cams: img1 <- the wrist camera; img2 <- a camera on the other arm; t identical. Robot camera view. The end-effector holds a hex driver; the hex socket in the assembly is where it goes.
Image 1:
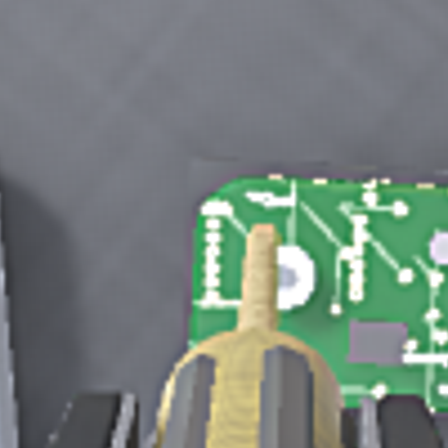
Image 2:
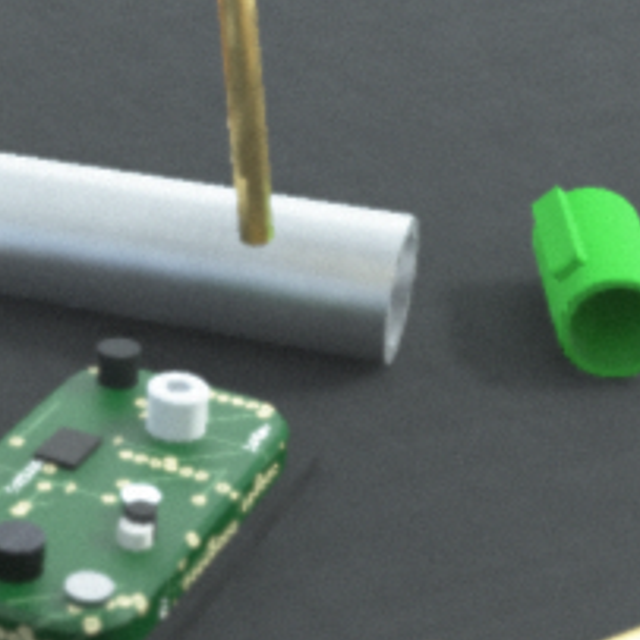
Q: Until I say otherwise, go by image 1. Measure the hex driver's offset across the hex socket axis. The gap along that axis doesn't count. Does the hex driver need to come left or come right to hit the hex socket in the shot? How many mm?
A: Right, 1 mm
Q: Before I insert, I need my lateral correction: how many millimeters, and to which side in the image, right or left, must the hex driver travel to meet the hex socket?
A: 1 mm, right
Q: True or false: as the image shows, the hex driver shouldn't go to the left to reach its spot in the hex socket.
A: True
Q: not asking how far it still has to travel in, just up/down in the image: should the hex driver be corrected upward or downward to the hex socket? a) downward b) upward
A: a
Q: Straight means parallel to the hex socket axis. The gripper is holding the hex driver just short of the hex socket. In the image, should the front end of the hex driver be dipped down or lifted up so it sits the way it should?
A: down
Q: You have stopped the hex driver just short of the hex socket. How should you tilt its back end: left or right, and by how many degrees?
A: Left, 3°
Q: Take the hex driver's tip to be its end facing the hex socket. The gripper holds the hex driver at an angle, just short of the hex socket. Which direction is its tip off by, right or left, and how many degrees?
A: Left, 3 degrees
